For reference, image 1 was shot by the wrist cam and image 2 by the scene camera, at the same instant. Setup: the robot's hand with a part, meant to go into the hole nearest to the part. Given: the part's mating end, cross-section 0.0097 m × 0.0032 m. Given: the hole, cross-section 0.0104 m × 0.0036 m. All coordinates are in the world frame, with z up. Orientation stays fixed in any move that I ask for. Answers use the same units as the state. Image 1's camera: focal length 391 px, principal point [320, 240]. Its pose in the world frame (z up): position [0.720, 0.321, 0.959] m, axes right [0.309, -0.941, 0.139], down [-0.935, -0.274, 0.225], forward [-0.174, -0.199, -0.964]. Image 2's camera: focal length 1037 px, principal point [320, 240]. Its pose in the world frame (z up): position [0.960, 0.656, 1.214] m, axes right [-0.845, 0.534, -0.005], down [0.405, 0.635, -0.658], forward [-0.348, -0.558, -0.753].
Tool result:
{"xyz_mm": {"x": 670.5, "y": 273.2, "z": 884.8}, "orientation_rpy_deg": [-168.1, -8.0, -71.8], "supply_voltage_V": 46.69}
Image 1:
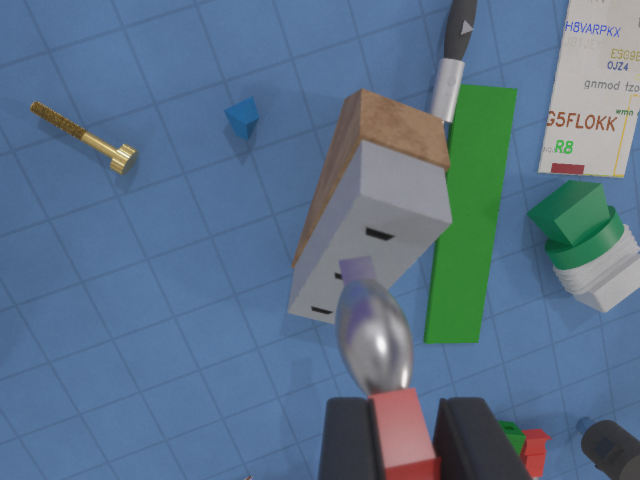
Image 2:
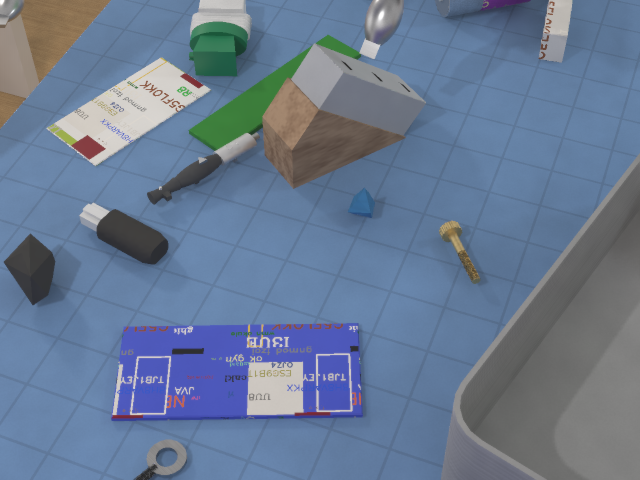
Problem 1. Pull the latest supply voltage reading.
46.69 V

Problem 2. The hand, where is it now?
{"x": 670.5, "y": 273.2, "z": 884.8}
